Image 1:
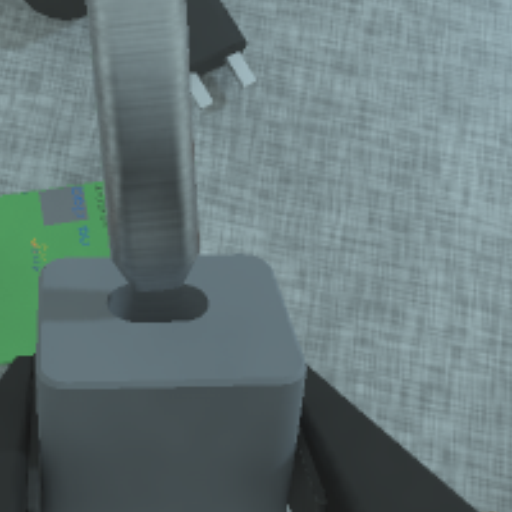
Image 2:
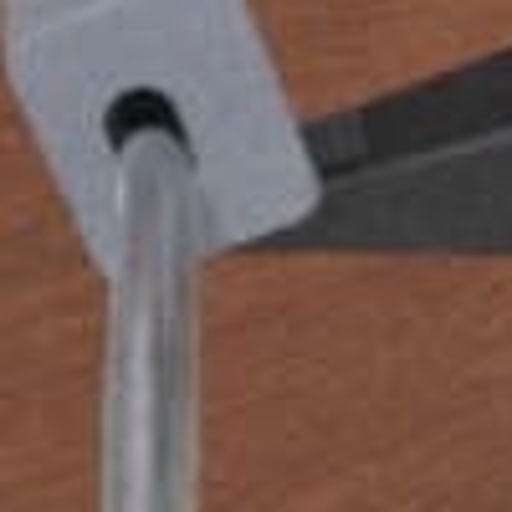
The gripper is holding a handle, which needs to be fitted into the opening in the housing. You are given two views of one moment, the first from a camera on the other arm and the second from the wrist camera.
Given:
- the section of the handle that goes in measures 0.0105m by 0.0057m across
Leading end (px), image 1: [157, 283]
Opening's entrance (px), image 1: [157, 302]
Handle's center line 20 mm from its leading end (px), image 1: [145, 121]
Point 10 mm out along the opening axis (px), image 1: [160, 232]
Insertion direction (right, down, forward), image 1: [0.02, 0.88, 0.47]
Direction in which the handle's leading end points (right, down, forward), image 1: [0.10, 0.94, 0.33]
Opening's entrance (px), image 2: [150, 142]
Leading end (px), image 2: [161, 154]
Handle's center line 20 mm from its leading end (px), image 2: [157, 274]
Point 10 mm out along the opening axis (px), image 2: [160, 184]
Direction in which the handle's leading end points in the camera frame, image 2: [0.10, -0.52, 0.85]
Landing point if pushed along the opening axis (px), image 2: [157, 141]
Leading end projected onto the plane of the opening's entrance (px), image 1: [156, 306]
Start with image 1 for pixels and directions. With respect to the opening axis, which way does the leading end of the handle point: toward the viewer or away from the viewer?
Toward
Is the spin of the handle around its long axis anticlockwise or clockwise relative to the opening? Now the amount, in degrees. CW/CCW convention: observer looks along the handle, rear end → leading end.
Anticlockwise, 0.6 deg
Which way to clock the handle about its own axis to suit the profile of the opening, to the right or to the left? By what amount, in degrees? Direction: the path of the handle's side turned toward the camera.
Left, 0.6 deg
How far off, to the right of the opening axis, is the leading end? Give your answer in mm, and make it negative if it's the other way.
-0.1
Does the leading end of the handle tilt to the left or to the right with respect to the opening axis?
Right
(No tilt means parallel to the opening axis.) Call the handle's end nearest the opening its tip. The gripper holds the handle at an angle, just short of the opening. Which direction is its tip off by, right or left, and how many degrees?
Right, 5.6 degrees
